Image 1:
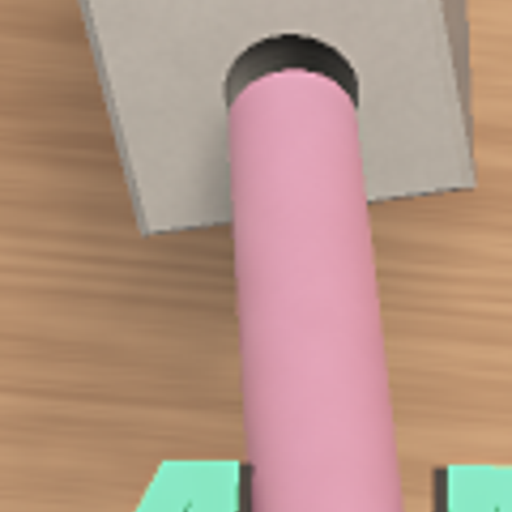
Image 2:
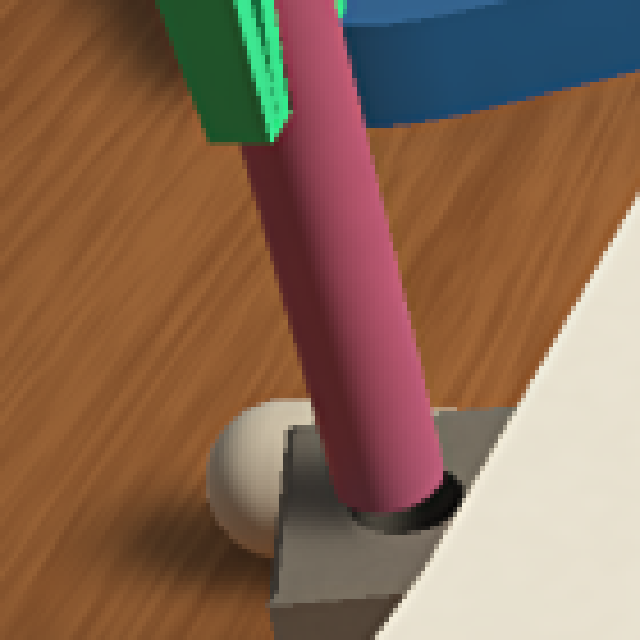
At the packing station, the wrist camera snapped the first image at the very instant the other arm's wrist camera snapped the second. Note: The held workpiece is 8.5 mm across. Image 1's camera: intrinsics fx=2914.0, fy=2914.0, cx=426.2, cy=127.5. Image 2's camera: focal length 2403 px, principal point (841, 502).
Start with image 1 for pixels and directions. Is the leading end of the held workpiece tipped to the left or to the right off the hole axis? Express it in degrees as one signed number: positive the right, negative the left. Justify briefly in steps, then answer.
Leading end at (291, 118)
30 mm back along its center line: (317, 413)
If it were straight, that would be at (276, 396)
The difference has a component of 41.9 px to the right
At about 17.52 px/mm, that's 41.9 / 17.52 = 2.4 mm
Its tail end leans asin(2.4 / 30) = 5° that way, so its leading end points to the left
Answer: -5
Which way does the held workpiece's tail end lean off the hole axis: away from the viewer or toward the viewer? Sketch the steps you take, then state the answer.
If it were straight, the held workpiece would be seen about 32° from end-on
It's seen about 34° from end-on
Its tail end leans 34 - 32 = 2° away from the viewer, so its leading end points toward the viewer
Answer: Away
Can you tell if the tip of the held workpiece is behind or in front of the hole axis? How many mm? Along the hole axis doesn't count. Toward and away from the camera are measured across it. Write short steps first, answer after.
Image 1: leading end at (291, 118), hole at (291, 92)
Image 2: leading end at (391, 483), hole at (407, 499)
Let g be the gap along the axis, d the offset away from image 1's camera, and s the offset to the right in image 1
s ≈ 0.1 mm
In image 1 it looks 1.7 mm out along the axis: 0.52 g + 0.85 d = 1.7
In image 2 it looks 1.4 mm out along the axis: 0.81 g + 0.2 d - 0.55 s = 1.4
Solving: g = 1.5 mm, d = 1.1 mm
Answer: 1.1 mm behind
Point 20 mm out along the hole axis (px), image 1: (282, 265)
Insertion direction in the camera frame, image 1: [-0.01, -0.53, 0.85]
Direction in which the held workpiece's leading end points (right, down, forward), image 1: [-0.09, -0.57, 0.82]
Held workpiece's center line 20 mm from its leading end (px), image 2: (336, 271)
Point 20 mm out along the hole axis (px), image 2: (370, 277)
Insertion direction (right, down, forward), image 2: [0.02, 0.80, 0.60]
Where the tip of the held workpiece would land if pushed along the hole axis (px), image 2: (393, 499)
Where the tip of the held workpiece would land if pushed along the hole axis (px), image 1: (292, 106)
